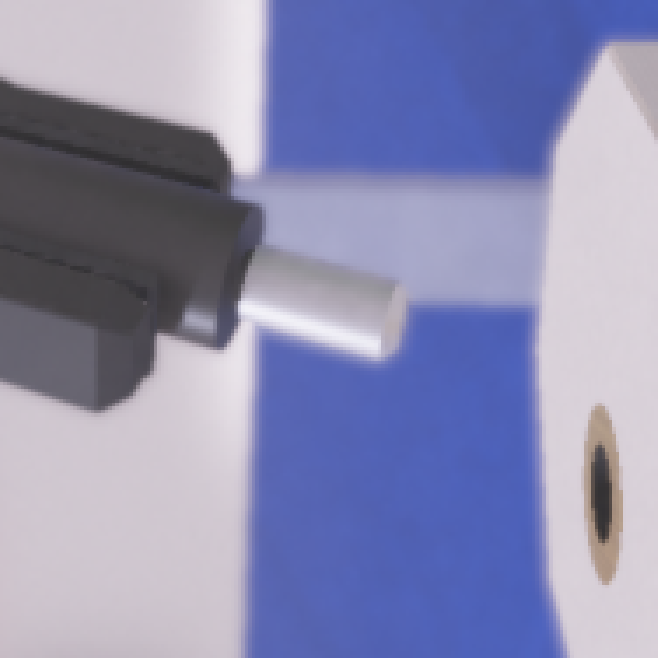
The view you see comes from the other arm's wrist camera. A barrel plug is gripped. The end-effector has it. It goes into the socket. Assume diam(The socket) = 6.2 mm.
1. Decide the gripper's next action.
Swing the barrel plug's back end 15° down in the image and 10° towards the camera, pivoting on its tip. Move the barrel plug 10.0 mm down in the image and 1.1 mm towards the camera. Then push it straight in.
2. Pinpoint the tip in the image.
(403, 323)
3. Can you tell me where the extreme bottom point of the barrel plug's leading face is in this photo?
(395, 351)
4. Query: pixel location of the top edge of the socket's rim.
(601, 442)
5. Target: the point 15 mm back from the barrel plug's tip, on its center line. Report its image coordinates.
(185, 262)
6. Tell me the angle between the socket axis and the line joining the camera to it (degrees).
79
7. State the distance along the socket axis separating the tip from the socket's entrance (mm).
11.7
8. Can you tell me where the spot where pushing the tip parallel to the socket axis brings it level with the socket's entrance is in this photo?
(594, 330)
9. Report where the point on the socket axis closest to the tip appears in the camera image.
(405, 481)
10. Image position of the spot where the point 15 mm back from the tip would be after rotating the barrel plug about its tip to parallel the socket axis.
(172, 314)
